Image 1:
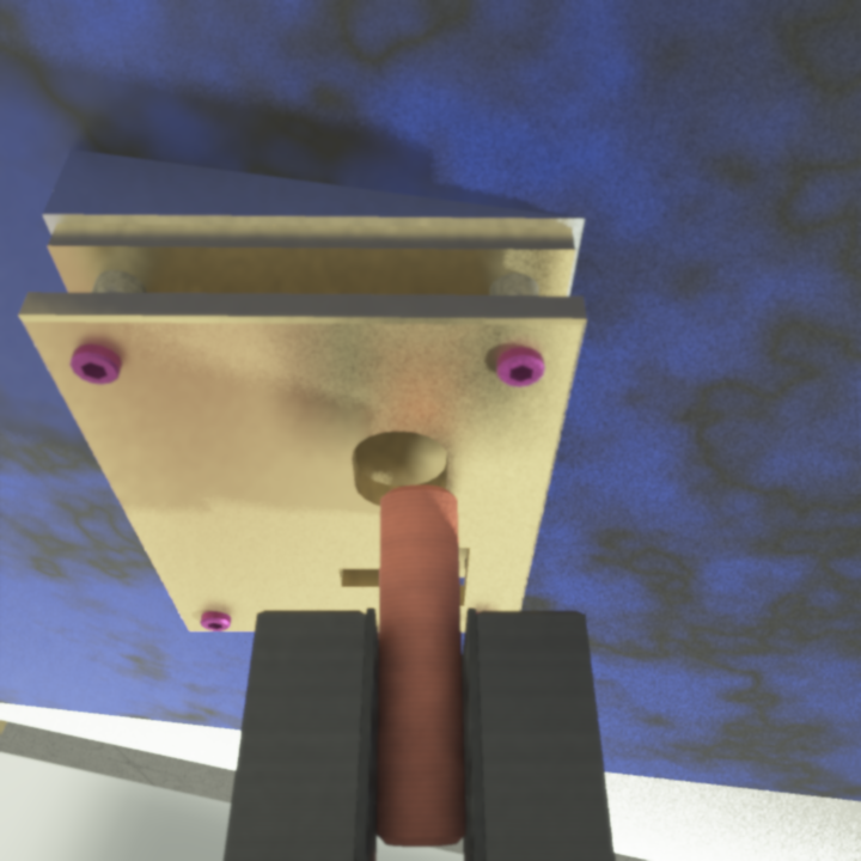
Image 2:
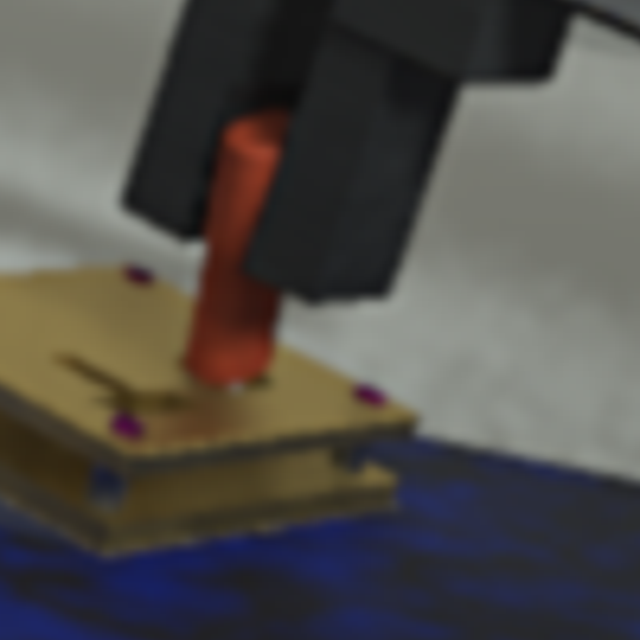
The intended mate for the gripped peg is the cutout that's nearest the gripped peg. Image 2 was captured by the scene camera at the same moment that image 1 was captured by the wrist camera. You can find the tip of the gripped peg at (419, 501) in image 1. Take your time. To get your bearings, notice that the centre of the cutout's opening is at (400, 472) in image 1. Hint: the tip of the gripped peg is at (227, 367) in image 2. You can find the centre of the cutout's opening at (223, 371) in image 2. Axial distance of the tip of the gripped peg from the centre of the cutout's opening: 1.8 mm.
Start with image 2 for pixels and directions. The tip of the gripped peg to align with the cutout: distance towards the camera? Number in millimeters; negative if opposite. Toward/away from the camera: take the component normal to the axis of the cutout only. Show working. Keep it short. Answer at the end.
Image 2: leading end at (227, 367), cutout at (223, 371)
Image 1: leading end at (419, 501), cutout at (400, 472)
Let g be the gap along the axis, d the offset away from image 2's camera, and s the offset to the right in image 2
s ≈ 0.3 mm
In image 2 it looks 0.7 mm out along the axis: 0.96 g + 0.27 d = 0.7
In image 1 it looks 3.2 mm out along the axis: 0.83 g - 0.48 d - 0.29 s = 3.2
Solving: g = 1.8 mm, d = -3.8 mm
Answer: -3.8

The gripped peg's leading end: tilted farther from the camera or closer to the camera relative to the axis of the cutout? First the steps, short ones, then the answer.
If it were straight, the gripped peg would be seen about 74° from end-on
It's seen about 61° from end-on
Its back end leans 74 - 61 = 13° closer to the camera, so its leading end points farther from the camera
Answer: Farther

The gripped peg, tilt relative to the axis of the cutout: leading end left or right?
Right
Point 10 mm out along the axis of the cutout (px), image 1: (398, 551)
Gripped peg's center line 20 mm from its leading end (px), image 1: (420, 682)
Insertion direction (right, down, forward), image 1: [0.00, -0.80, 0.60]
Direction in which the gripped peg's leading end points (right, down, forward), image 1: [-0.01, -0.93, 0.37]
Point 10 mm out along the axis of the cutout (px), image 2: (246, 301)
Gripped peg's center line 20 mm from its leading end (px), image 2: (252, 233)
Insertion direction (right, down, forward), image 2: [-0.30, 0.94, 0.16]
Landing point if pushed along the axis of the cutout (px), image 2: (223, 380)
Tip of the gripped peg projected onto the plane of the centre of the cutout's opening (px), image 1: (419, 488)

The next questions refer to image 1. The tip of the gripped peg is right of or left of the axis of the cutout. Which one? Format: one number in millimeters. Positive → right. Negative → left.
2.2

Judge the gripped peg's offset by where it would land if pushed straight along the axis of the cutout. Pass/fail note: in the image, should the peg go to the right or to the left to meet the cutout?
To the left
